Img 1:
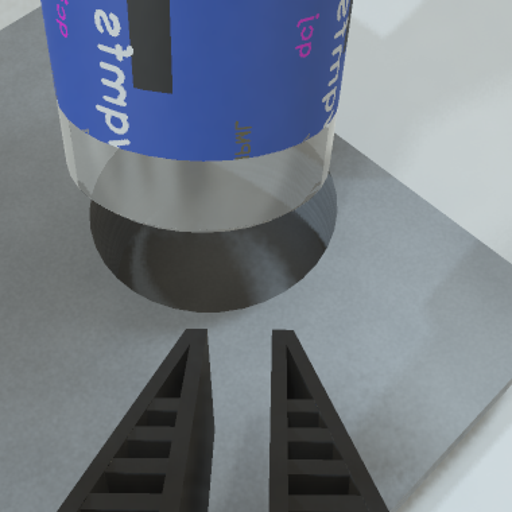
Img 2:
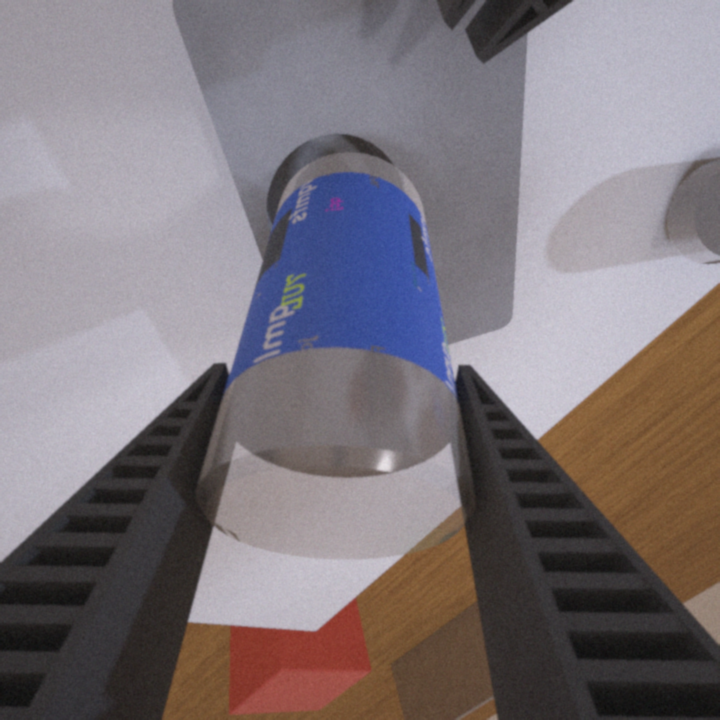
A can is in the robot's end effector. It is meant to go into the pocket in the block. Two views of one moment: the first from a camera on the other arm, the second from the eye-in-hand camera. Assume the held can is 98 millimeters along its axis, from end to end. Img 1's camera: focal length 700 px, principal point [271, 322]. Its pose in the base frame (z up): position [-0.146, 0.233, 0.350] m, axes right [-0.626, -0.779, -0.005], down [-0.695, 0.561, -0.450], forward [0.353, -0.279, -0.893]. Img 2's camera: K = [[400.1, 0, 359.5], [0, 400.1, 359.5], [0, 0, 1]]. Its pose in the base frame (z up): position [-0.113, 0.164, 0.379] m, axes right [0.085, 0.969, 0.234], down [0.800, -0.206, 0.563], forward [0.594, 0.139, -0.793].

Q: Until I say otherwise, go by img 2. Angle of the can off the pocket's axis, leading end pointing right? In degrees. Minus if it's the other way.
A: 14

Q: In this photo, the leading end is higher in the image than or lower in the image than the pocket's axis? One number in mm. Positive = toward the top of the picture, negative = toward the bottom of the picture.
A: 0.0

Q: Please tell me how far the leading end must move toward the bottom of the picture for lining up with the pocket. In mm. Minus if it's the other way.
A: 0.0

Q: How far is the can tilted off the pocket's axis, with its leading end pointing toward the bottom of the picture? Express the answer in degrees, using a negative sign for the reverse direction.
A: -13

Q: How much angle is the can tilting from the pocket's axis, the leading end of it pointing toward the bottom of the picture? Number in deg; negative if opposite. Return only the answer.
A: -13
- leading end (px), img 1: [200, 161]
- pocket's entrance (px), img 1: [213, 203]
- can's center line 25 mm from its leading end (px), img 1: [199, 26]
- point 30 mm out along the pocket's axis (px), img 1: [199, 95]
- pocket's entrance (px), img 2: [338, 213]
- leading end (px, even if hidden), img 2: [351, 225]
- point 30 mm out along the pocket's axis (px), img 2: [357, 240]
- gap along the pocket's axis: 14.3 mm
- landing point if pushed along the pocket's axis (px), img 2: [342, 213]
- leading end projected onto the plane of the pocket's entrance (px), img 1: [207, 206]
